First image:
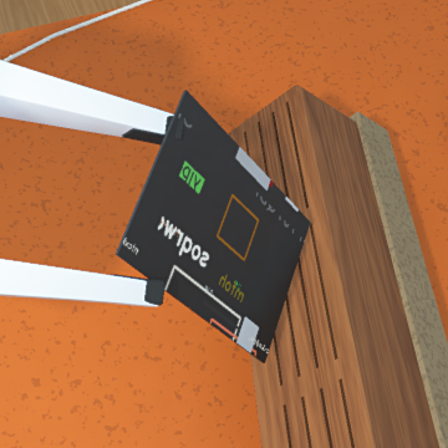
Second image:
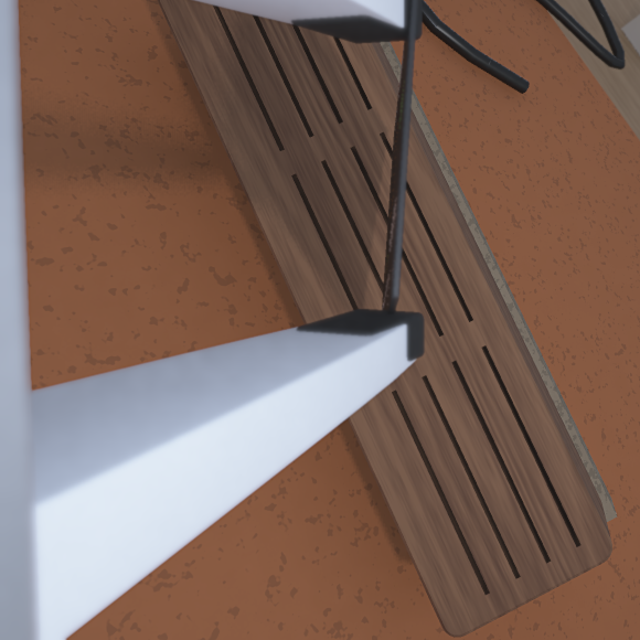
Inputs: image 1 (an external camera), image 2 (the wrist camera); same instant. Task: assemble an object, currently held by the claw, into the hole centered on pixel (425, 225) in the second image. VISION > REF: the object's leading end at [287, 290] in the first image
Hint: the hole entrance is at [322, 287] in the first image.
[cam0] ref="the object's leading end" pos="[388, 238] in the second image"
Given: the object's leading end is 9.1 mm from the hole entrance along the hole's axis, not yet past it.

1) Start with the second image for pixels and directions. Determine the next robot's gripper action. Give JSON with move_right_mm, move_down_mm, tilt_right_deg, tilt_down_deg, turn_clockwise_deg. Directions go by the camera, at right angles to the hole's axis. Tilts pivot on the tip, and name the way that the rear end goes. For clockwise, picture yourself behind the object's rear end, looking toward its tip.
{"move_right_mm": 7.5, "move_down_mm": -4.0, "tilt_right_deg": -13, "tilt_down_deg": 8, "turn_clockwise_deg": -28}
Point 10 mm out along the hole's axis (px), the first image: [304, 278]
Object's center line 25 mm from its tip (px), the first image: [254, 260]
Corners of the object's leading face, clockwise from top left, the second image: [393, 139], [397, 140], [383, 343], [379, 343]
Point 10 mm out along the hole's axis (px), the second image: [419, 221]
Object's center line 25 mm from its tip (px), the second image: [392, 213]
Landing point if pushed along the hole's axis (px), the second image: [396, 241]
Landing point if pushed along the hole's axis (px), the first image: [304, 297]
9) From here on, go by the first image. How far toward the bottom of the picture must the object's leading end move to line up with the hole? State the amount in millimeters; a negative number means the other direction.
-6
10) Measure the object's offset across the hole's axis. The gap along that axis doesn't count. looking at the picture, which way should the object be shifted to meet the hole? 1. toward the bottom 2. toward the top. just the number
2
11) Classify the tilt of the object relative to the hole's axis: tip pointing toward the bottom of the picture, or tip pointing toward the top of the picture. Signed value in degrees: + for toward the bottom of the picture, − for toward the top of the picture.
11.2
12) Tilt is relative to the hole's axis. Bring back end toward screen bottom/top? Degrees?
Toward screen bottom, 11.2°
